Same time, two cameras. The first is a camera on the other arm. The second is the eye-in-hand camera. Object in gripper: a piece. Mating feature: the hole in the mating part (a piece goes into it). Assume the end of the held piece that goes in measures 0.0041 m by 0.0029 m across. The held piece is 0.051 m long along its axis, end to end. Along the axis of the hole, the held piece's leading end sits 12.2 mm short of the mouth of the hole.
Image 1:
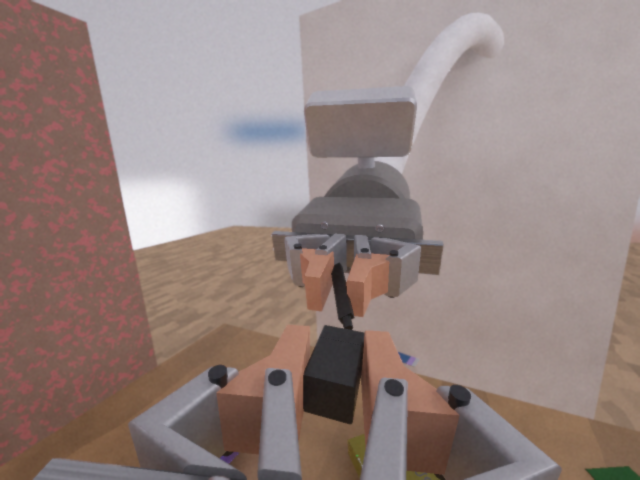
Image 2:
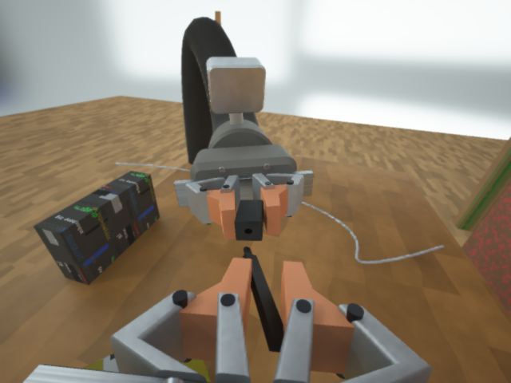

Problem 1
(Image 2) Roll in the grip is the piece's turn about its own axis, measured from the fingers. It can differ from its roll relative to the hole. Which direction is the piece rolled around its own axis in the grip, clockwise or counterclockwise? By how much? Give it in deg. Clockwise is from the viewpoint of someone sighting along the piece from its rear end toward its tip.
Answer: 27 deg clockwise
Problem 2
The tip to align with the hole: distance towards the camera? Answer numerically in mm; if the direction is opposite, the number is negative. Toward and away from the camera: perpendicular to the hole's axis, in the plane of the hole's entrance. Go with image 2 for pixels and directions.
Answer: 2.2
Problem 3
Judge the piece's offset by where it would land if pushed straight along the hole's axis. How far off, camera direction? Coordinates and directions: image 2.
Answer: 2.2 mm too far from the camera.
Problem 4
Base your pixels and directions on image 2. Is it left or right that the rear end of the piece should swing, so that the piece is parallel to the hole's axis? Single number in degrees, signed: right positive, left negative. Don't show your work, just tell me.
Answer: -17
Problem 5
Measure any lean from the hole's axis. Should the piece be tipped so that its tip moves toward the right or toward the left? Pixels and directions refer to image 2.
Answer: Its tip should move toward the right.
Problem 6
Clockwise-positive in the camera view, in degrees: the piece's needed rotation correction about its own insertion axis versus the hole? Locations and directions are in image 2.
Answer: -31°
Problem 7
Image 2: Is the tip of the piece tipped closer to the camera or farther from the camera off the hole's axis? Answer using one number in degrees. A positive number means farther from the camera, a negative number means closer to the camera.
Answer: 8
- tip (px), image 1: x=348, y=328
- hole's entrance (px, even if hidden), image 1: x=343, y=344
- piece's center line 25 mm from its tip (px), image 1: x=341, y=293
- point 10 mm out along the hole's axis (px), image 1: x=348, y=327
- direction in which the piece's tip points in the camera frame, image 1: [0.04, 0.40, -0.92]
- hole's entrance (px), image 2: x=248, y=231
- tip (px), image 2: x=246, y=249
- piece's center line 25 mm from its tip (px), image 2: x=258, y=284
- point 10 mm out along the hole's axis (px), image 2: x=246, y=242
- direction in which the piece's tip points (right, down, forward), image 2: [-0.24, -0.35, 0.90]
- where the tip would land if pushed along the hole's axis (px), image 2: x=249, y=234
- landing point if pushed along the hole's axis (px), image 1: x=342, y=349
